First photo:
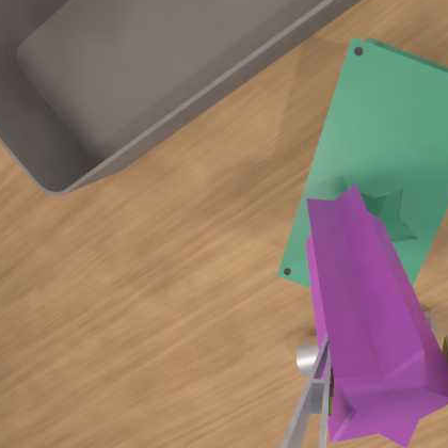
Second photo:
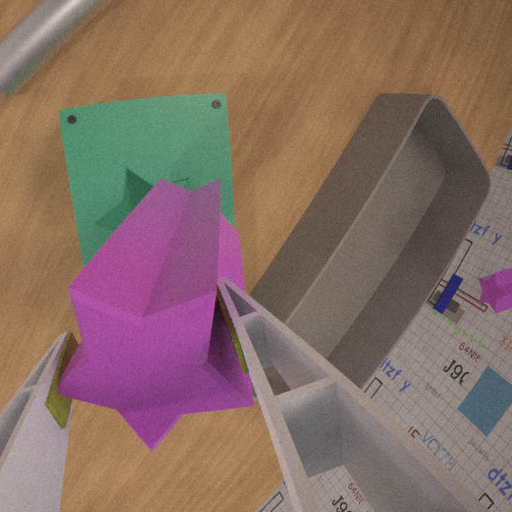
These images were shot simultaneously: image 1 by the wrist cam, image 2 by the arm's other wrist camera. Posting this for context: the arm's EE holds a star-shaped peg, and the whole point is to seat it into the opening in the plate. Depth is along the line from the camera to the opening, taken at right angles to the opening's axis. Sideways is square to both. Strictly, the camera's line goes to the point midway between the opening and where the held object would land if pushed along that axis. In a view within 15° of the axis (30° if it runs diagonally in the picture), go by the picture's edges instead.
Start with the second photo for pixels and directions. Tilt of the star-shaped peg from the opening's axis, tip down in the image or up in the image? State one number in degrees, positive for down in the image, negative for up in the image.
-2
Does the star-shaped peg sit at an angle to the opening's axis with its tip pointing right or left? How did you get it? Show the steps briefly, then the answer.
Tip at x=192, y=216
50 mm back along its center line: x=181, y=253
If it were straight, that would be at x=230, y=248
The difference has a component of 46.2 px left
At about 2.73 px/mm, that's 46.2 / 2.73 = 16.9 mm
Its tail end leans asin(16.9 / 50) = 20° that way, so its tip points right
Final answer: Right
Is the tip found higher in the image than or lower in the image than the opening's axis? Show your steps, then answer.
Tip at x=192, y=216, opening at x=149, y=215
Gap along the axis ≈ 13.3 mm
Pushed straight in, it lands at x=184, y=211
Its miss has a component of 3.2 px up in the image
Scale that way ≈ 1.99 px/mm
Offset = 3.2 / 1.99 = 1.6 mm
Final answer: Higher
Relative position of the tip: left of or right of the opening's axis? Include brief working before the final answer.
Tip at x=192, y=216, opening at x=149, y=215
Gap along the axis ≈ 13.3 mm
Pushed straight in, it lands at x=184, y=211
Its miss has a component of 35.2 px right
Scale that way ≈ 2.0 px/mm
Offset = 35.2 / 2.0 = 17.6 mm
Final answer: Right
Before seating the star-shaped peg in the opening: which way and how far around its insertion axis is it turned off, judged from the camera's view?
counterclockwise 15°
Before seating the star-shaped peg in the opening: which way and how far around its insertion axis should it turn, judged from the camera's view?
clockwise 15°
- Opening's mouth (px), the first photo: x=373, y=222
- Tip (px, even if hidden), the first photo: x=340, y=219
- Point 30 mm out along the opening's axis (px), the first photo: x=365, y=244
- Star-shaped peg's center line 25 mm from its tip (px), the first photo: x=346, y=243
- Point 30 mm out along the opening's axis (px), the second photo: x=162, y=230
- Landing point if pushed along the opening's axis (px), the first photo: x=344, y=210
